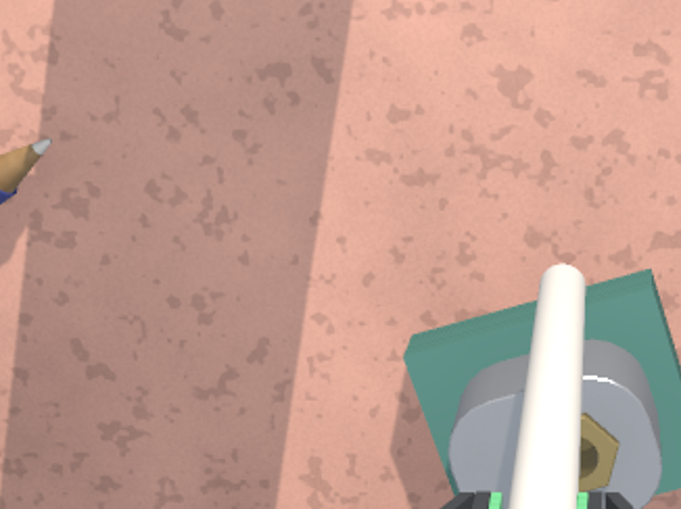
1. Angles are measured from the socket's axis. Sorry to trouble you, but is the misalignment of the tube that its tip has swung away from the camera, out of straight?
Yes
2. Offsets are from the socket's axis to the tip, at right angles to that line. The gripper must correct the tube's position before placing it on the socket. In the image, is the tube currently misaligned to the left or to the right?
To the left
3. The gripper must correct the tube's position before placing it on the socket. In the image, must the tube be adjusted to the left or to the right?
To the right
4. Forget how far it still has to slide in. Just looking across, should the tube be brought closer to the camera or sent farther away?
farther away
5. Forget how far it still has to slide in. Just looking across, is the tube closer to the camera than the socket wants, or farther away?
closer
